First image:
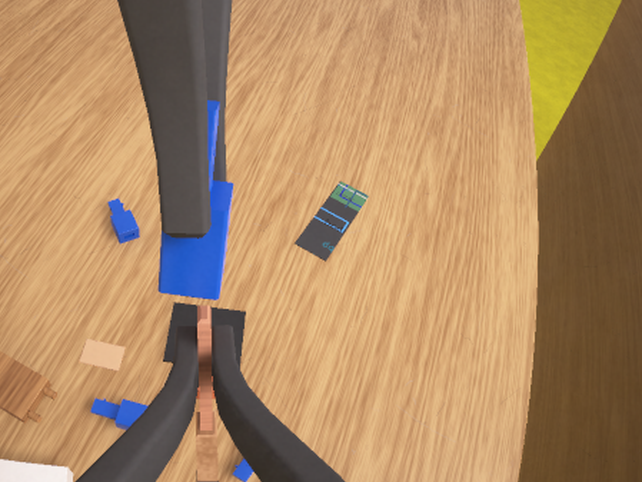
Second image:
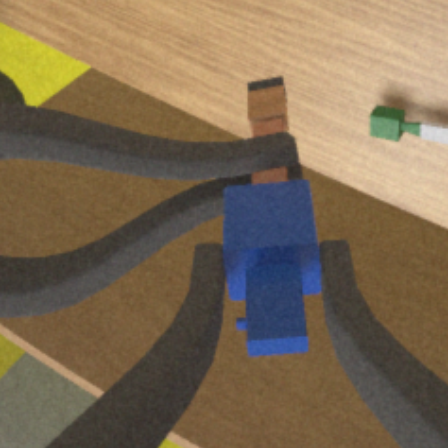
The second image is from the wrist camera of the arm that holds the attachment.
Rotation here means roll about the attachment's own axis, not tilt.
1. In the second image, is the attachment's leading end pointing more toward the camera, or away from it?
Away
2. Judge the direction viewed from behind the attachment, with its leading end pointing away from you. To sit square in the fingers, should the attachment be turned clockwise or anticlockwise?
Clockwise
